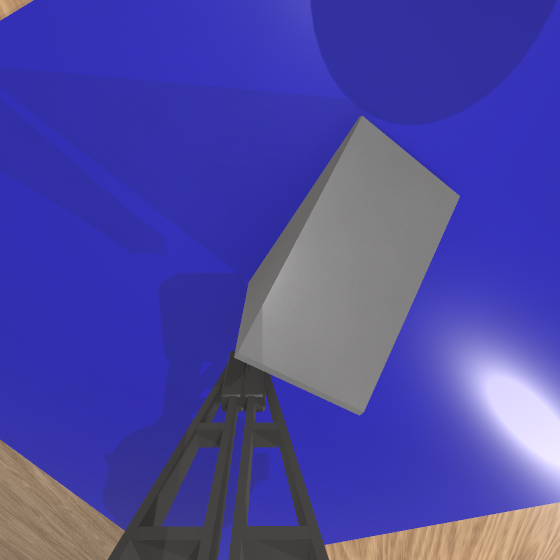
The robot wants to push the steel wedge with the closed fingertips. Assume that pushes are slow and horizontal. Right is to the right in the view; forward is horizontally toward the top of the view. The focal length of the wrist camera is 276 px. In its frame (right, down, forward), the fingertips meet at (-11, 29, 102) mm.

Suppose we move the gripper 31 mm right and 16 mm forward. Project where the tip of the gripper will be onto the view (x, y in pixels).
(337, 322)

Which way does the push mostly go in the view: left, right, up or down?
right

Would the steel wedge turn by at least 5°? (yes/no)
yes
